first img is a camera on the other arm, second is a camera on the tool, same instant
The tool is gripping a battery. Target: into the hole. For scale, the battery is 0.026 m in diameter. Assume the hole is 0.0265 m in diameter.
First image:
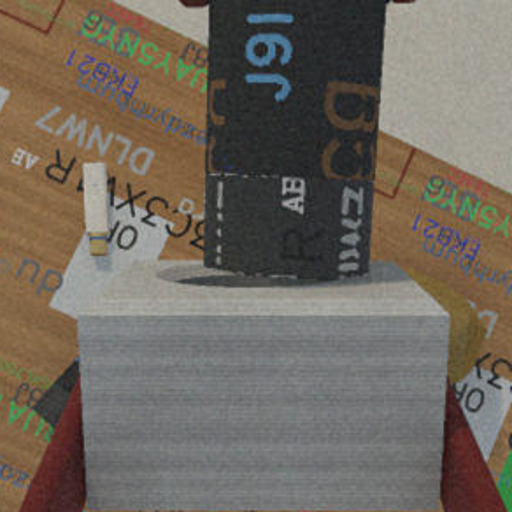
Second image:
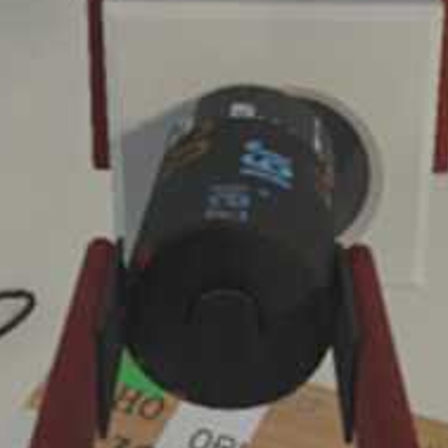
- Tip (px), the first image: x=285, y=269
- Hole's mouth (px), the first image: x=249, y=273
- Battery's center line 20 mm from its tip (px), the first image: x=291, y=137
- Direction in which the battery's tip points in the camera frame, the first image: [-0.04, 0.97, 0.25]
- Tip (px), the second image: x=249, y=166
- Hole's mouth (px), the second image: x=286, y=182
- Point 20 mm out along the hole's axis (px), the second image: x=287, y=231
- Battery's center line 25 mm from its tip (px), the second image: x=239, y=233
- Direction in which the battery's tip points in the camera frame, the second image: [0.04, -0.49, 0.87]
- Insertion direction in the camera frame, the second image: [0.00, -0.46, 0.89]
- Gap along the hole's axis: 1.0 mm
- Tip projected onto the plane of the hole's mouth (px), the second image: x=249, y=164
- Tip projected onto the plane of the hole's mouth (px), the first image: x=285, y=276

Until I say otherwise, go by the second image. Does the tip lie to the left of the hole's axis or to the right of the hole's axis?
Left

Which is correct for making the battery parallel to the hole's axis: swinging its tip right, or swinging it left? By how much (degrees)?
2 degrees left

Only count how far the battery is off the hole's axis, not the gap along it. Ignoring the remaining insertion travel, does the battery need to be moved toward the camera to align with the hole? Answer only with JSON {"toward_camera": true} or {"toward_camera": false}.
{"toward_camera": false}

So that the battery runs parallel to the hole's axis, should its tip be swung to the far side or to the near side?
Far side

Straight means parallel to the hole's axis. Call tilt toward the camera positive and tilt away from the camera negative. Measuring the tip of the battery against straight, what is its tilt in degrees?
+2°

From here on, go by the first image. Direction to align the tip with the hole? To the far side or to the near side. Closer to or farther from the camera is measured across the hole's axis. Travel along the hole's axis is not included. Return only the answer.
Far side

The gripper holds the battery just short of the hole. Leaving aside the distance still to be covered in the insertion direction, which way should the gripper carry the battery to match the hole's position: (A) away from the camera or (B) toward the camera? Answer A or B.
A

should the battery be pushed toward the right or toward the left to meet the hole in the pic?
toward the left
